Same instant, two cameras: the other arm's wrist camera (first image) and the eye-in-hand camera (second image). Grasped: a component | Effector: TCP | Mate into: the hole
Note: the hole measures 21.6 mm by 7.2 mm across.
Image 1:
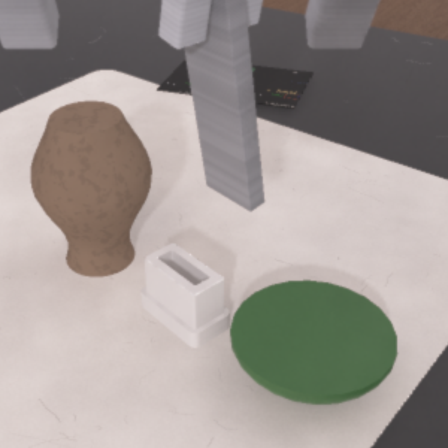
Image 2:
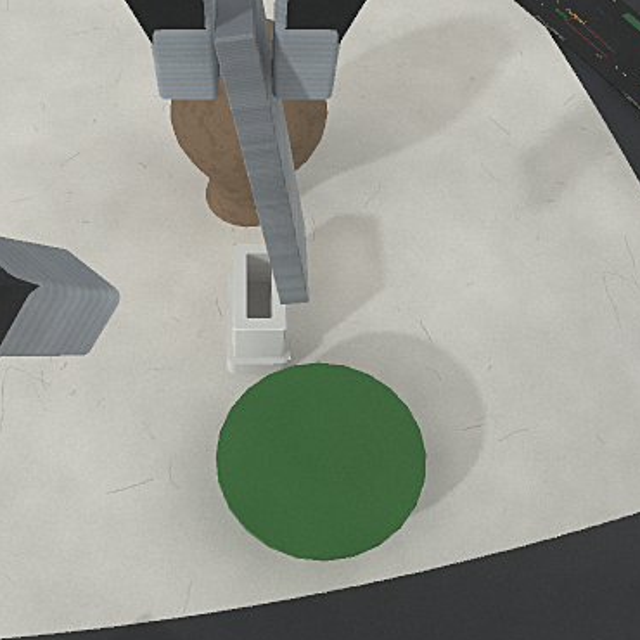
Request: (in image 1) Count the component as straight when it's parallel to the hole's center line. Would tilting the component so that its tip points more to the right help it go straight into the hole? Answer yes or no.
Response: no

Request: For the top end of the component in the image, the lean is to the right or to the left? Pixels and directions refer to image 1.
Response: left

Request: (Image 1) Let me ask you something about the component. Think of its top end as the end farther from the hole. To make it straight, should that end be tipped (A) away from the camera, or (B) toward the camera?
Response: A

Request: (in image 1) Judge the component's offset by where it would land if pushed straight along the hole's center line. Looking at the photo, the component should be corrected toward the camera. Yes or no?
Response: No

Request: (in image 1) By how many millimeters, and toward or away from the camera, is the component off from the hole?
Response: 9.4 mm toward the camera.
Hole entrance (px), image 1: (183,267)
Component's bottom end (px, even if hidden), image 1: (235,194)
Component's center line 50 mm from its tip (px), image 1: (216,54)
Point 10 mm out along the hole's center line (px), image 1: (182,244)
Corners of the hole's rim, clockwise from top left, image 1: (156,257), (172,249), (210,277), (195,286)
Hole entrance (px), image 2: (258,284)
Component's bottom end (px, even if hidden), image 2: (293,265)
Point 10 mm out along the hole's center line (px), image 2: (259,264)
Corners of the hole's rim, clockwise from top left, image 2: (246,253), (271,253), (272,318), (246,318)
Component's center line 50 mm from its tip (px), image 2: (260,111)
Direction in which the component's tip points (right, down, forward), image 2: [0.17, 0.54, 0.82]
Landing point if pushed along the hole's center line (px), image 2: (286,343)
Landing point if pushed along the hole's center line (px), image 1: (233,283)

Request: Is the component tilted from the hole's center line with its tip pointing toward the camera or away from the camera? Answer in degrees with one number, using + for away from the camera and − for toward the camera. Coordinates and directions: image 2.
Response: +1

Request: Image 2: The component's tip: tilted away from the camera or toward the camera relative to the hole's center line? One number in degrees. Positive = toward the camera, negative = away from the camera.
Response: -1
